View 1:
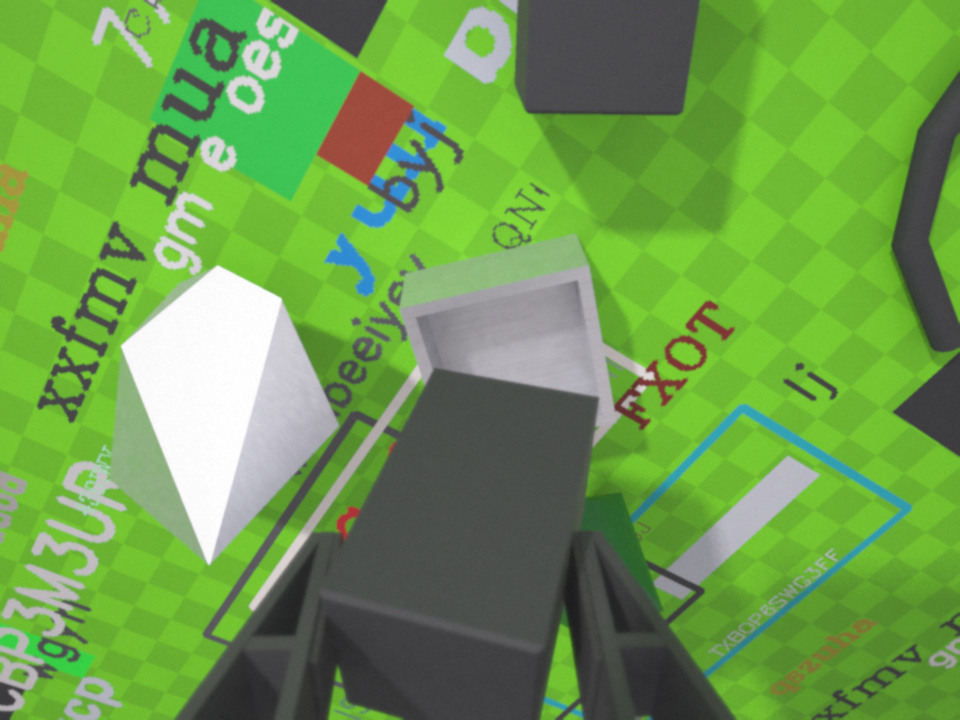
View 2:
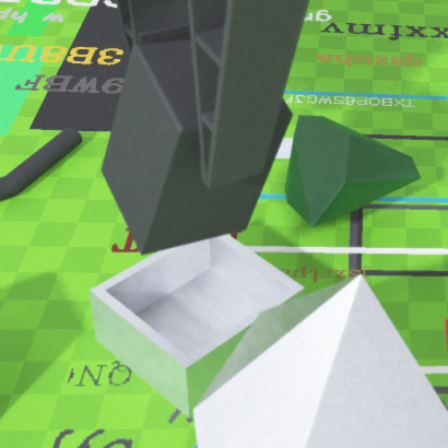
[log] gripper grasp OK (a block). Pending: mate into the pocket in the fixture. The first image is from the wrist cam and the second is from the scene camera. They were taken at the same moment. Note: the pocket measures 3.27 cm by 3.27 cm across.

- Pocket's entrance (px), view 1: (513, 368)
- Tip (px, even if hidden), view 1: (513, 439)
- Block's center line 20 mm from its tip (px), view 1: (480, 535)
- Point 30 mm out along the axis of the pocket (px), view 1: (524, 457)
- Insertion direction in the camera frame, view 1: [-0.02, -0.50, 0.87]
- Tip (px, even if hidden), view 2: (173, 202)
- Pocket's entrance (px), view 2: (199, 289)
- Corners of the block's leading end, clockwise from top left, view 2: (103, 173), (201, 155), (241, 229), (142, 254)
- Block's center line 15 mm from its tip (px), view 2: (187, 160)
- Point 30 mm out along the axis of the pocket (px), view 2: (193, 198)
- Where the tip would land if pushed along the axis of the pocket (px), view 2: (180, 303)
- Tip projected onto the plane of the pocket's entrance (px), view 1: (502, 343)
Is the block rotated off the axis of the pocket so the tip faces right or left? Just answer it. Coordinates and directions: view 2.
Left
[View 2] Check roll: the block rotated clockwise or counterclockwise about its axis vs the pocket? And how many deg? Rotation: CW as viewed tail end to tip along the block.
15° clockwise
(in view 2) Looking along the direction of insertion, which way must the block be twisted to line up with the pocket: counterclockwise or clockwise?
counterclockwise
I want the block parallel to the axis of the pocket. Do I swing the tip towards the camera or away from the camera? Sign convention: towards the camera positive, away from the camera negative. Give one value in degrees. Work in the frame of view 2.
+13
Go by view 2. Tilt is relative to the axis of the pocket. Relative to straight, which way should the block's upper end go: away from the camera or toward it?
Its upper end should go away from the camera.
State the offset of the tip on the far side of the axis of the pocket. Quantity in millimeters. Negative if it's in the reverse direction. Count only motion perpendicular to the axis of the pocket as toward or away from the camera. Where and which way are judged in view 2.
-4.3
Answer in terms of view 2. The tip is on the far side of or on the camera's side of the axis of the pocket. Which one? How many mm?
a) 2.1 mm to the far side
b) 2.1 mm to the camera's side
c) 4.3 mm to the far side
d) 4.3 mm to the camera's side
d
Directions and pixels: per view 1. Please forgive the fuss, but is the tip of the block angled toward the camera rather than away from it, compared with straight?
Yes
